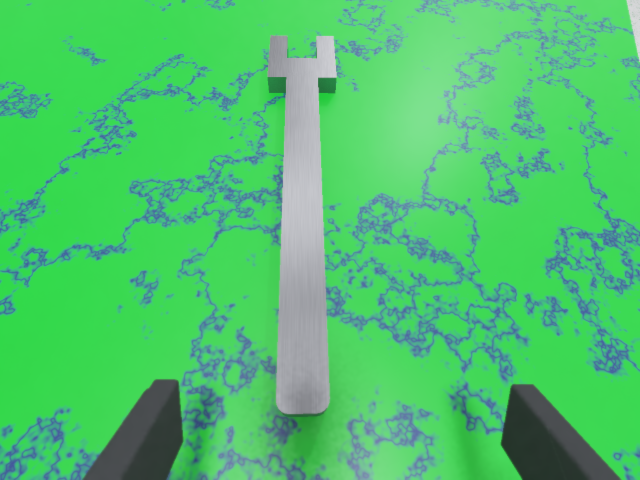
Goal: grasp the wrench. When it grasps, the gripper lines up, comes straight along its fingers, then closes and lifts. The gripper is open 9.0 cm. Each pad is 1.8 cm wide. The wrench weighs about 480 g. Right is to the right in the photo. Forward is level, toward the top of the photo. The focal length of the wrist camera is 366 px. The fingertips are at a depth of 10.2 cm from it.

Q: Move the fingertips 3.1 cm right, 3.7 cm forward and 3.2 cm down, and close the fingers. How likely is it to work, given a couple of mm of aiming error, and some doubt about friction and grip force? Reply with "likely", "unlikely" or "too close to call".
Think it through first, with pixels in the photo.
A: Open fingertips: (301, 319) and (520, 322)
Their height above the table: 1.2 cm
Way in: a finger hits the wrench at (297, 350).
Answer: unlikely

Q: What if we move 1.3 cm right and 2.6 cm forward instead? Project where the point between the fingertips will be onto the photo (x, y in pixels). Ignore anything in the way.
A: (384, 323)

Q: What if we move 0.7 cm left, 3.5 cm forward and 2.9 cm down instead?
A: (318, 324)
